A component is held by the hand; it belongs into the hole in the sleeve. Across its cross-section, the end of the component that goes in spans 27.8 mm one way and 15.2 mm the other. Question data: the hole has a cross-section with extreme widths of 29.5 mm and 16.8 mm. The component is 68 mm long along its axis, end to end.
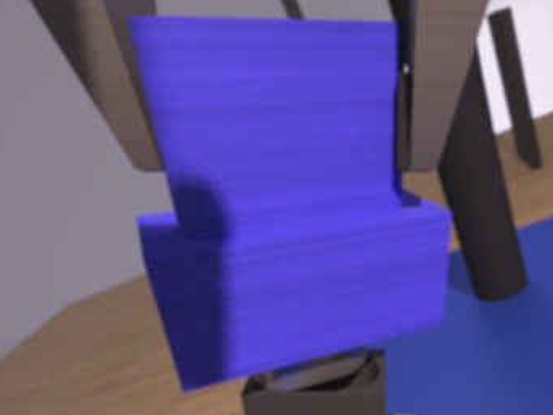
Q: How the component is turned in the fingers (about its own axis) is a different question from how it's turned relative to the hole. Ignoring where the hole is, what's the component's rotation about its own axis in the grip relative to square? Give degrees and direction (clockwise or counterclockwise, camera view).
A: 27° counterclockwise
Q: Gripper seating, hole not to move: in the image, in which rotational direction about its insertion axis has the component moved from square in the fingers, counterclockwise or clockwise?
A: Counterclockwise
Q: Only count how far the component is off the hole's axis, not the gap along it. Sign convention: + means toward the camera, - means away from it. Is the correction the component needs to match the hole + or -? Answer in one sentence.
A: The correction is +.
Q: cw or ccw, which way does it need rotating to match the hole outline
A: cw
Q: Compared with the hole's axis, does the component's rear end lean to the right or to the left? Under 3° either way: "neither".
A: neither
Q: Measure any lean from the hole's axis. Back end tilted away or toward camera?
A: toward
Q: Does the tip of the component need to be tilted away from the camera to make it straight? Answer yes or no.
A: no
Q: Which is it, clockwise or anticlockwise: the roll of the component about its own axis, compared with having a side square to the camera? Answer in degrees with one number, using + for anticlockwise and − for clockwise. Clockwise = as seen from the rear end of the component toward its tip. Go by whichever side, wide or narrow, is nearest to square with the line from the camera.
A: +16
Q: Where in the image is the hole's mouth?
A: (318, 370)
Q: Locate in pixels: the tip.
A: (311, 365)
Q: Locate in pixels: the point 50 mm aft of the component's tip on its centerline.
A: (288, 143)
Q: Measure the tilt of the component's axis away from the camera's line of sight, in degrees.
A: 55°
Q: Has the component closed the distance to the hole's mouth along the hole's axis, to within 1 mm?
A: yes
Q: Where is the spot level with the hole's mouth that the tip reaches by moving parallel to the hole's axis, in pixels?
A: (311, 367)
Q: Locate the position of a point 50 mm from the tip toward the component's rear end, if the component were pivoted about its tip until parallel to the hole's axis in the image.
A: (290, 141)
